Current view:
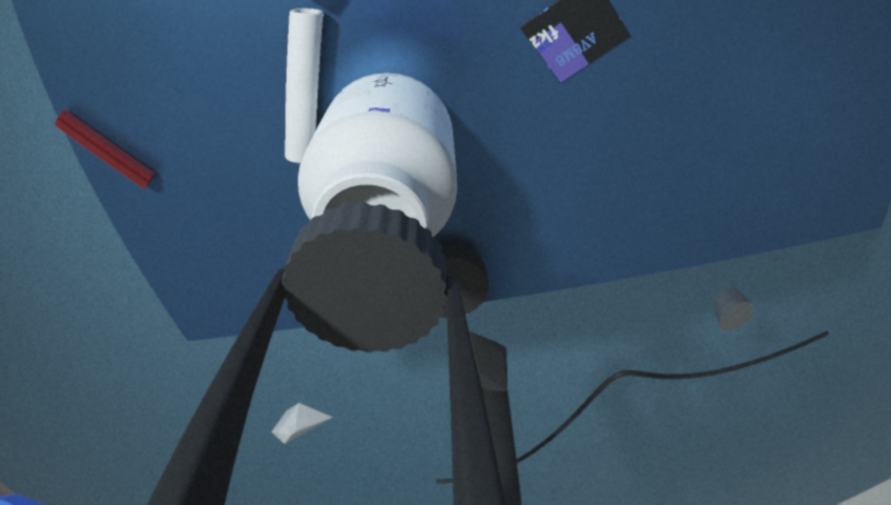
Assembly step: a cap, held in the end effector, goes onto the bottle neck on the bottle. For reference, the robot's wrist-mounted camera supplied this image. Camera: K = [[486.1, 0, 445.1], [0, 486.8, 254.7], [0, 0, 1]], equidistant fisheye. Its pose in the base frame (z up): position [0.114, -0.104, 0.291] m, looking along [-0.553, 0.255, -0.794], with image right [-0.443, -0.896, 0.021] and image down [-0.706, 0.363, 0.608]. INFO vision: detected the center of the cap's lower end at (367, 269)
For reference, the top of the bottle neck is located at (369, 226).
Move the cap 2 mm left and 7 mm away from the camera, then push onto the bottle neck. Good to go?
Yes. It's already straight, so go ahead.
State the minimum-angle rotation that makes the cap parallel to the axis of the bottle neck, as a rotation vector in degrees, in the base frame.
[0, 0, 0]
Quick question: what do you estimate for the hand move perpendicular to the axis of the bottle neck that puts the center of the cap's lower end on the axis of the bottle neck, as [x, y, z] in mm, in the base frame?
[-3.9, 6.5, 0.0]
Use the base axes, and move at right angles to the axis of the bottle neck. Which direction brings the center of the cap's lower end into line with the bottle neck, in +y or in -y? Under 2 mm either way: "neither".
+y
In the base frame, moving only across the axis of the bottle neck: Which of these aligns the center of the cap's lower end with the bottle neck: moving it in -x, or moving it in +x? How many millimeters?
-x, 4 mm
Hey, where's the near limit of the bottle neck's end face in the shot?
(378, 177)
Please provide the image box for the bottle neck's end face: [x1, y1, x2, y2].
[313, 176, 425, 271]
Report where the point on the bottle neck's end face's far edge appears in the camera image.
(361, 270)
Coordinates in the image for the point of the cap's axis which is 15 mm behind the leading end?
(363, 295)
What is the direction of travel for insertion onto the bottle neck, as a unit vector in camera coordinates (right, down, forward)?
[-0.02, -0.61, 0.79]
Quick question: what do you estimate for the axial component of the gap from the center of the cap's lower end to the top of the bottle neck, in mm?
39 mm
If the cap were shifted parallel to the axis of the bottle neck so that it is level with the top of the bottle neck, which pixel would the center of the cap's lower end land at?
(376, 215)
